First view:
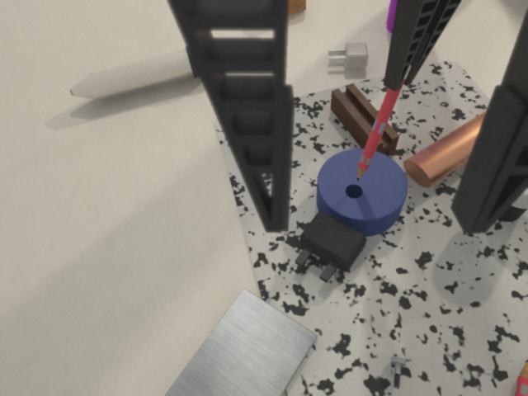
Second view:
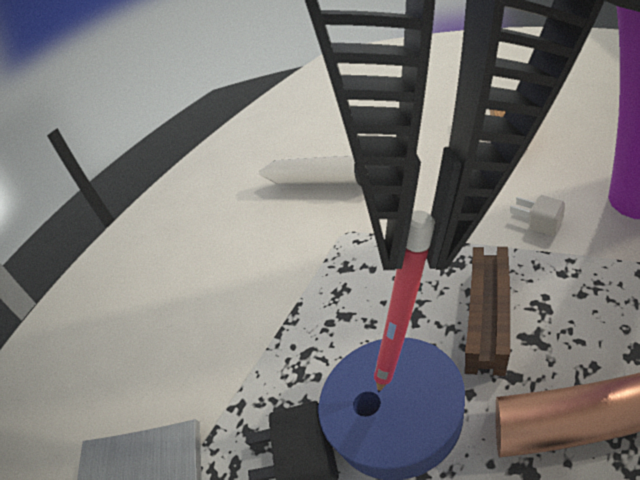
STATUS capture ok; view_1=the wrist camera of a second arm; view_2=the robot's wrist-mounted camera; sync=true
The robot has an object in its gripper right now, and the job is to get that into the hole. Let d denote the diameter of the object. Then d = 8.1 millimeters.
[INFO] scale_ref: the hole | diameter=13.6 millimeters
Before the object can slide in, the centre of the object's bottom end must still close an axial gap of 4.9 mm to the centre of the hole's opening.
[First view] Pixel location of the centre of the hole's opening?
[354, 191]
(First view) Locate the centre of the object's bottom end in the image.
[357, 180]
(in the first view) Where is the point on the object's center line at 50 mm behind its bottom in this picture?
[378, 127]
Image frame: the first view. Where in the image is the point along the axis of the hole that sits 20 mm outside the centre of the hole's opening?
[356, 175]
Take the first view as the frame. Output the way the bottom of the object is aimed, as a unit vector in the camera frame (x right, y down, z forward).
[-0.14, 0.71, 0.69]
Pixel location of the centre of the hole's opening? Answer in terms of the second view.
[366, 403]
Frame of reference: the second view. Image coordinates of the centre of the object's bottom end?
[378, 391]
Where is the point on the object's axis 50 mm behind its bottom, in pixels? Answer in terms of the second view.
[395, 328]
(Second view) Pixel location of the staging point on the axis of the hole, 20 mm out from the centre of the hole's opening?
[357, 385]
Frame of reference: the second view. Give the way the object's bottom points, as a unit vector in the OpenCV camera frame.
[0.00, 0.78, 0.63]
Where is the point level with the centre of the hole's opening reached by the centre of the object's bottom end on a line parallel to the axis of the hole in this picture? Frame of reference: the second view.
[380, 396]
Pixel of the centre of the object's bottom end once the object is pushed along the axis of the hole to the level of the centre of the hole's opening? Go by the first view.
[356, 184]
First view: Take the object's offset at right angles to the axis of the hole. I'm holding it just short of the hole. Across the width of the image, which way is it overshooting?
To the right.
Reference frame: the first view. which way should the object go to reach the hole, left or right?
left
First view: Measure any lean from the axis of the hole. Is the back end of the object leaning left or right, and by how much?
Right, 9.1°
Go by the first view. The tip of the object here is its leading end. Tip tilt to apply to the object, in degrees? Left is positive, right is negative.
-9.1°
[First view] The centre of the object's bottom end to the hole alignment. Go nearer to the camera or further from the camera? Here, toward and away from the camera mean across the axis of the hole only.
Nearer
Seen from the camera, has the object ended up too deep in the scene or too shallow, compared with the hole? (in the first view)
Too deep
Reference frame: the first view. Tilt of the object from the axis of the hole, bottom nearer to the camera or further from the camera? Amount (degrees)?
Nearer, 14.7 degrees
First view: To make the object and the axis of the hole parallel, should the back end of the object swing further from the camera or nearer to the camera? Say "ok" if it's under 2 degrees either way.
Nearer
